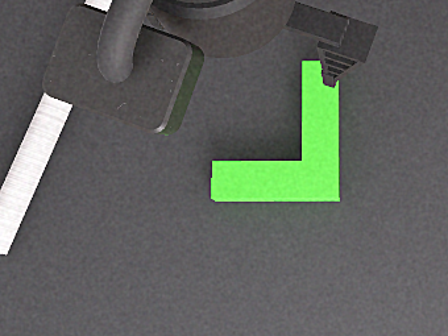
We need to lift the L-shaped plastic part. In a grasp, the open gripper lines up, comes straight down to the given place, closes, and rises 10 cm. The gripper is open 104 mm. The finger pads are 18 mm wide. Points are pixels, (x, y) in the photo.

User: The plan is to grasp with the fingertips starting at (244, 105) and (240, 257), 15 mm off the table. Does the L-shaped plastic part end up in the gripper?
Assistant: Yes
